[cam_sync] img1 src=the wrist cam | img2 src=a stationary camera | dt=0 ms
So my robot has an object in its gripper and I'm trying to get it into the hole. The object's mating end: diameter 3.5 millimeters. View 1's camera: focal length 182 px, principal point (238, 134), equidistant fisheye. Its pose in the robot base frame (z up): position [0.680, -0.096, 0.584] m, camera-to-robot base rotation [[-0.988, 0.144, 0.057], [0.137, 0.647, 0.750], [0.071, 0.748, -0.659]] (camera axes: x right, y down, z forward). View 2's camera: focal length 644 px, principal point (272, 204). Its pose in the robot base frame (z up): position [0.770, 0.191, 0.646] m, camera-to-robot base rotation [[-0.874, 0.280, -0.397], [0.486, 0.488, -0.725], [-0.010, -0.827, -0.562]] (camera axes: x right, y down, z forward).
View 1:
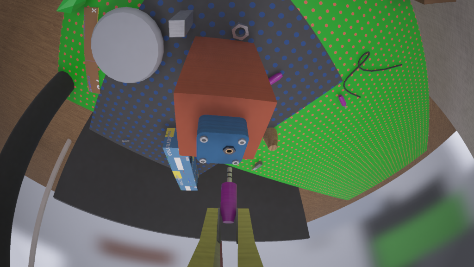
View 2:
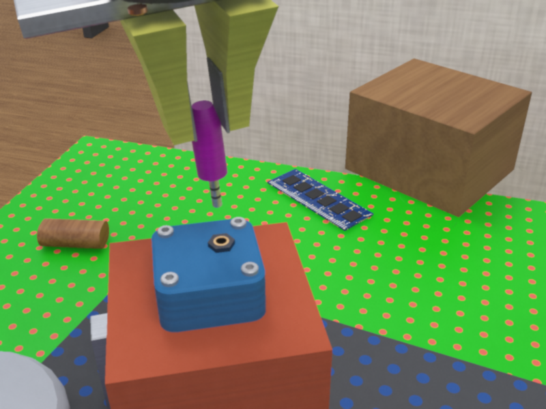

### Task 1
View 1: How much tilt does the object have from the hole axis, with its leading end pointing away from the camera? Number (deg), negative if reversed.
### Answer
0
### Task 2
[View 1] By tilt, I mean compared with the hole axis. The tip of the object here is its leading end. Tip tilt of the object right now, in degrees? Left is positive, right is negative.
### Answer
-4°
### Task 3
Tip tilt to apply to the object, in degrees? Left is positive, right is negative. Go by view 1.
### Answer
+4°
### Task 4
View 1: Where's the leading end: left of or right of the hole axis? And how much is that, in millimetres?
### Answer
left, 0.3 mm
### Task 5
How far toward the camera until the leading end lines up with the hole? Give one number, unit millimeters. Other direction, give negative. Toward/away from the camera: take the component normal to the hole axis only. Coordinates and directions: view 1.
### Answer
-0.7
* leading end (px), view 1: (229, 167)
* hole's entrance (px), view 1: (229, 151)
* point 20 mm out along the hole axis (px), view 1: (230, 173)
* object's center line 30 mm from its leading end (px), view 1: (228, 207)
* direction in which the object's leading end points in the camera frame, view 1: [0.00, -0.75, 0.66]
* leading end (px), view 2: (217, 205)
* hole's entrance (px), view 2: (221, 240)
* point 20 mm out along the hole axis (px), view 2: (218, 195)
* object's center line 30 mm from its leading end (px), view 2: (206, 132)
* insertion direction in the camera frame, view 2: [0.01, 0.83, 0.56]
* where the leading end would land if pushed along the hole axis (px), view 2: (219, 239)
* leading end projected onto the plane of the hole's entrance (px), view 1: (228, 150)
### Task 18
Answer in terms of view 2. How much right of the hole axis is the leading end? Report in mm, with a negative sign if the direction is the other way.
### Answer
-0.5
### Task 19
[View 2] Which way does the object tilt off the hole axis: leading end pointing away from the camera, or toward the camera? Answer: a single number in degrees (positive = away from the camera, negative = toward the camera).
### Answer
1
